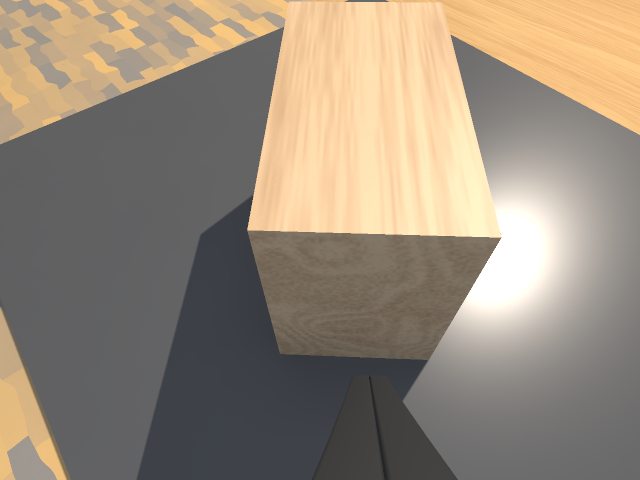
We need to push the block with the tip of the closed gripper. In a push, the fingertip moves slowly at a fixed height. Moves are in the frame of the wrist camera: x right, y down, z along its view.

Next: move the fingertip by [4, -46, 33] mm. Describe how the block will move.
It slides along with almost no turn.

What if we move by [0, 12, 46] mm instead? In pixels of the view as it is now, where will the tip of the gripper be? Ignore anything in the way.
[353, 378]

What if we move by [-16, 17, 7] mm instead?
[307, 446]

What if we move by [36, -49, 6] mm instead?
[502, 200]

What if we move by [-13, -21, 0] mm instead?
[316, 309]

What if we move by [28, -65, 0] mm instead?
[477, 132]

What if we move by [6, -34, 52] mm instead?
[368, 250]

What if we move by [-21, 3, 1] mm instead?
[286, 403]
